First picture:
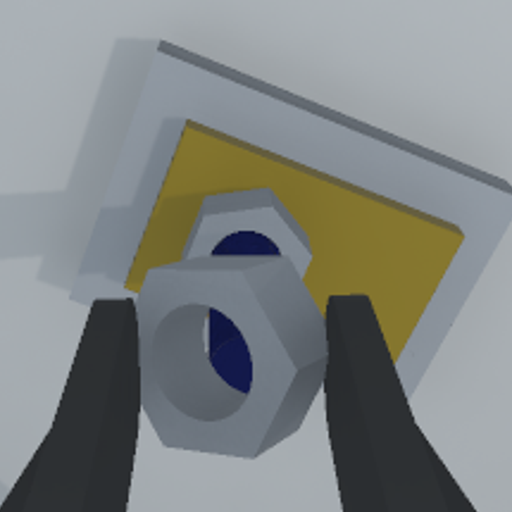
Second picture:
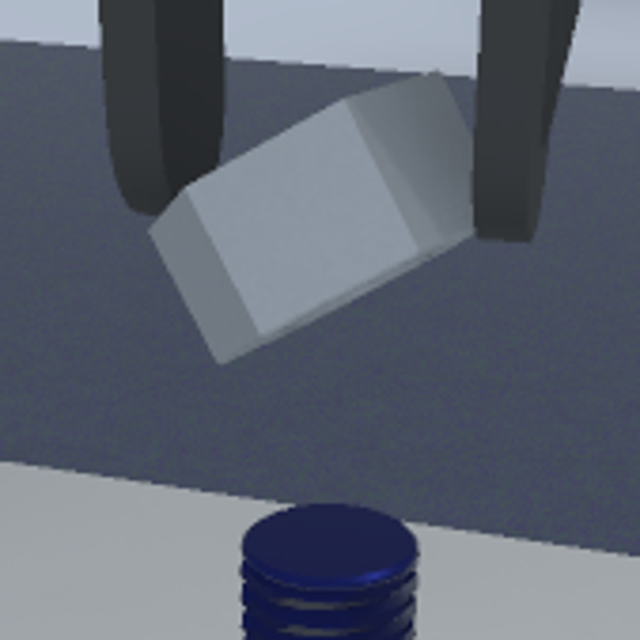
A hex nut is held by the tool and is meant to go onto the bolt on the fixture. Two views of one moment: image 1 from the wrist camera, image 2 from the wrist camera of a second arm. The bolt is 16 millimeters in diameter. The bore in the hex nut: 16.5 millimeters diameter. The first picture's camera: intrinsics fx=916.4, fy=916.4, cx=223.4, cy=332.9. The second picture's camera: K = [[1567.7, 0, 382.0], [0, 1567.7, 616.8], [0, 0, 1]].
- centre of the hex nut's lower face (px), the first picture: (250, 341)
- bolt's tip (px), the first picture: (252, 375)
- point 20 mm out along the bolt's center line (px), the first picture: (255, 440)
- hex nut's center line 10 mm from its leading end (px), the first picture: (214, 357)
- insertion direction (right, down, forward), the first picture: [0.00, -0.45, 0.89]
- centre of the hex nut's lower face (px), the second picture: (360, 291)
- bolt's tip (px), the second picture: (330, 538)
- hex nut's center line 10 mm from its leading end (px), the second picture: (309, 189)
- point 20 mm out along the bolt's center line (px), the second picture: (332, 315)
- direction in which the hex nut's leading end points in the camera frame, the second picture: [0.46, 0.88, 0.16]
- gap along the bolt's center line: 17.3 mm
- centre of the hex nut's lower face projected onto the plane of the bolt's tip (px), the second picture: (357, 468)
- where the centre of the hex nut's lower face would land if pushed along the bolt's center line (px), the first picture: (247, 294)
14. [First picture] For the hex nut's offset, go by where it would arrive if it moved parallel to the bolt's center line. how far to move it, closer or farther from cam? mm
farther, 15.5 mm
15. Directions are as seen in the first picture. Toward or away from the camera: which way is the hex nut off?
Toward the camera
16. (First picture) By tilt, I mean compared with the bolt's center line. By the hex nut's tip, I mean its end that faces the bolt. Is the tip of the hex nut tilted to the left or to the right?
The tip is tilted to the right.
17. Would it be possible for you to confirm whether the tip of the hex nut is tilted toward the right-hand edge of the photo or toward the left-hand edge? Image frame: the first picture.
It is tilted toward the right-hand edge.
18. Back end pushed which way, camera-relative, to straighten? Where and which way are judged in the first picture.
Away from the camera.
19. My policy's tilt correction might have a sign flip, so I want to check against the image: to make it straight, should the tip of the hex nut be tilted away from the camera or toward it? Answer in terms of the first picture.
The tip should be tilted toward the camera.
